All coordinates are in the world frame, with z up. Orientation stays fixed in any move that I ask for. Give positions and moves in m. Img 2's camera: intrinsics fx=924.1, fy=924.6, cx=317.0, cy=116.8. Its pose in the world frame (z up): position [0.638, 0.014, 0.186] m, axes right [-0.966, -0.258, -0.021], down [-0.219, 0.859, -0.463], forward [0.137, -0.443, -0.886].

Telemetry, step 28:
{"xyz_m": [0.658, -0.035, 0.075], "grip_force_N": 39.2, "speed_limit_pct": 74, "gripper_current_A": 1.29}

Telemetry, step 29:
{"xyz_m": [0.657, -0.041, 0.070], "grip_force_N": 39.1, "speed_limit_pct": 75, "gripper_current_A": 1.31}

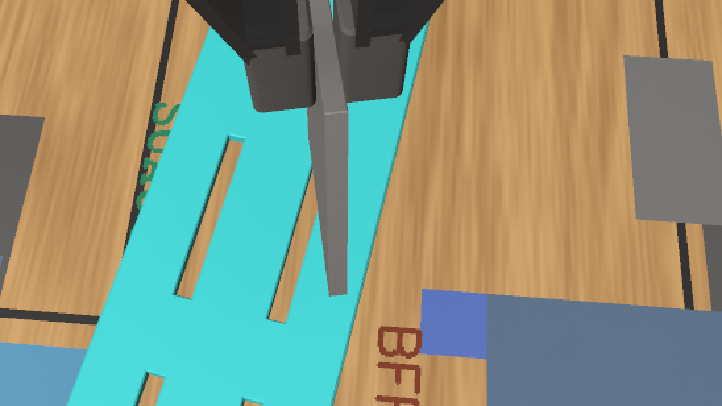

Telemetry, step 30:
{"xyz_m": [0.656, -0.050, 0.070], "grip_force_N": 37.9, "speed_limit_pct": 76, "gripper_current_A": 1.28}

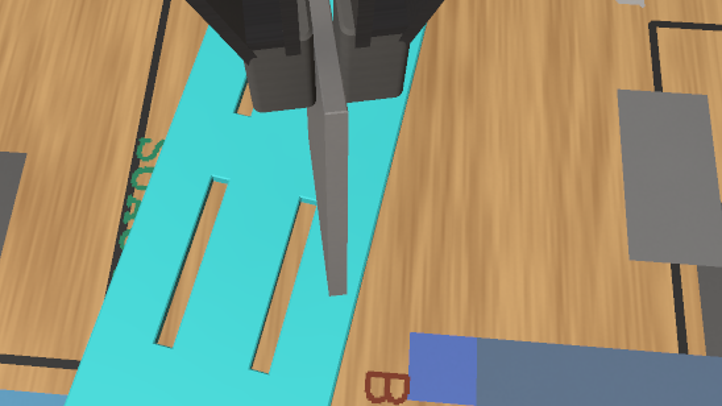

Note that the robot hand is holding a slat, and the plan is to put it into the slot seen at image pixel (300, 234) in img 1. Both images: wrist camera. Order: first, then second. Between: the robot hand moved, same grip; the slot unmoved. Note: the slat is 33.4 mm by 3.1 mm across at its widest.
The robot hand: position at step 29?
[0.657, -0.041, 0.070]

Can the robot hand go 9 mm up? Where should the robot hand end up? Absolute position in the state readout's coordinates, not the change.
[0.656, -0.050, 0.079]
